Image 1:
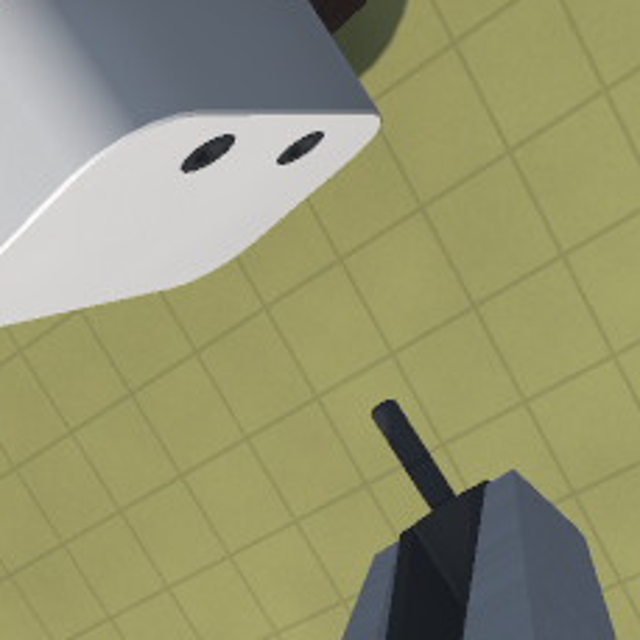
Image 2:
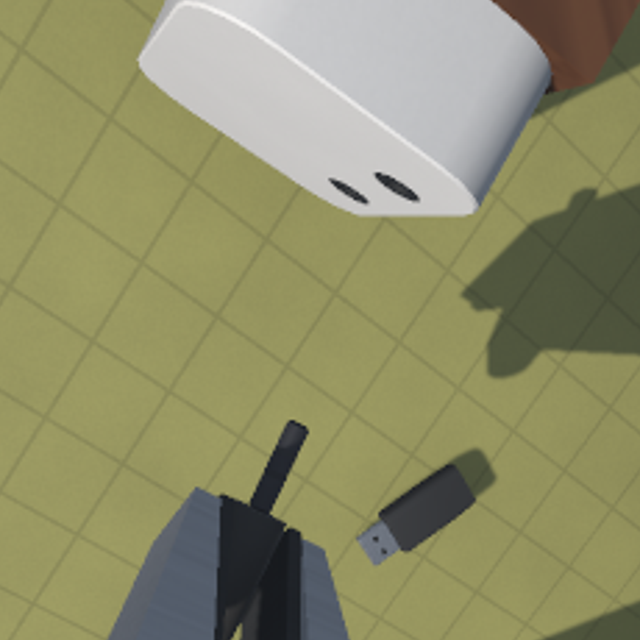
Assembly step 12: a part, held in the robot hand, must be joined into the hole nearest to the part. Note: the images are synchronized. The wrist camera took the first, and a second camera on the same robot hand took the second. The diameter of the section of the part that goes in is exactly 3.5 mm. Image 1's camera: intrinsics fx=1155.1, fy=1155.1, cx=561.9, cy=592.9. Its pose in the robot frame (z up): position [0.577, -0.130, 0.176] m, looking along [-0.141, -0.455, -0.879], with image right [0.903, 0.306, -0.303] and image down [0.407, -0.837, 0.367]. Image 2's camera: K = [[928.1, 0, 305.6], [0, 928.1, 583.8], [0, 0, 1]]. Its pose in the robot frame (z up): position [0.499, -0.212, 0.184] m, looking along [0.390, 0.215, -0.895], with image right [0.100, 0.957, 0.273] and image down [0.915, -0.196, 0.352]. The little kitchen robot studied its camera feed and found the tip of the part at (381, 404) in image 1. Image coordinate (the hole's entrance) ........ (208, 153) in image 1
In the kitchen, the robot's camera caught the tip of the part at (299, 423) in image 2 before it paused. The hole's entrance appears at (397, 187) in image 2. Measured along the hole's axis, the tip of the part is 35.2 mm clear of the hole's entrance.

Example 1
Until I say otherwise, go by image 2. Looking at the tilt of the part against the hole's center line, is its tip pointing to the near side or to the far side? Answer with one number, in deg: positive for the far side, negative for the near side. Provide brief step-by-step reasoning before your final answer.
If it were straight, the part would be seen about 92° from end-on
It's seen about 87° from end-on
Its back end leans 92 - 87 = 5° to the near side, so its tip points to the far side
=> 5

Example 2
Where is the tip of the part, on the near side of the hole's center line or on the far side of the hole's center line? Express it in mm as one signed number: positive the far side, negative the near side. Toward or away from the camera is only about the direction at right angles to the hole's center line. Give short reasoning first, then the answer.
Image 2: tip at (299, 423), hole at (397, 187)
Image 1: tip at (381, 404), hole at (208, 153)
Let g be the gap along the axis, d the offset away from image 2's camera, and s the offset to the right in image 2
s ≈ 4.0 mm
In image 2 it looks 33.8 mm out along the axis: 0.98 g + 0.21 d = 33.8
In image 1 it looks 0.5 mm across the axis (right is positive): 0.74 d + 0.67 s = 0.5
Solving: g = 35.1 mm, d = -2.9 mm
=> -2.9

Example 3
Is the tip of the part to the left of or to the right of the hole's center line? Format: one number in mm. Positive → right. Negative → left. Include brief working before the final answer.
Tip at (299, 423), hole at (397, 187)
Gap along the axis ≈ 35.2 mm
Pushed straight in, it lands at (423, 197)
Its miss has a component of 28.6 px right
Scale that way ≈ 7.21 px/mm
Offset = 28.6 / 7.21 = 4.0 mm
=> 4.0

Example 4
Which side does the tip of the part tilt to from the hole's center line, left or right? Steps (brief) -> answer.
Tip at (299, 423)
20 mm back along its center line: (241, 547)
If it were straight, that would be at (234, 542)
The difference has a component of 8.5 px right
At about 6.76 px/mm, that's 8.5 / 6.76 = 1.3 mm
Its back end leans asin(1.3 / 20) = 4° that way, so its tip points left
=> left
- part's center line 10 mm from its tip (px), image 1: (426, 476)
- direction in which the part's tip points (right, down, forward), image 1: [-0.53, -0.84, -0.05]
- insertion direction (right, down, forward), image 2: [0.49, -0.85, -0.19]
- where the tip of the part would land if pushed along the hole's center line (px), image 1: (203, 139)

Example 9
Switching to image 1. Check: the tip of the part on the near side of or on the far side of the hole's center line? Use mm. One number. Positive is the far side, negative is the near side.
-4.9
